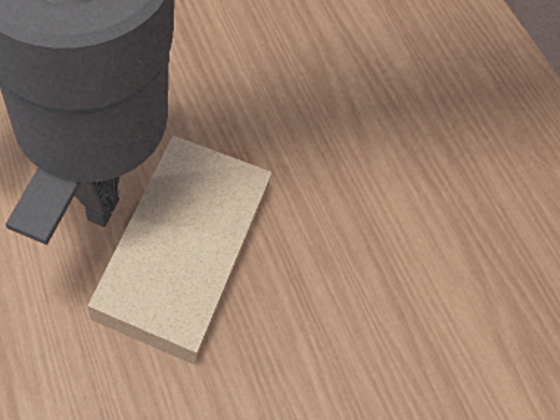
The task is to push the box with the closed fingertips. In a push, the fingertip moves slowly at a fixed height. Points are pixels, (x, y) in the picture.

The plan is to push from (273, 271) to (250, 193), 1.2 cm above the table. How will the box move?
It slides, and turns counterclockwise by about 10° (seen from above).
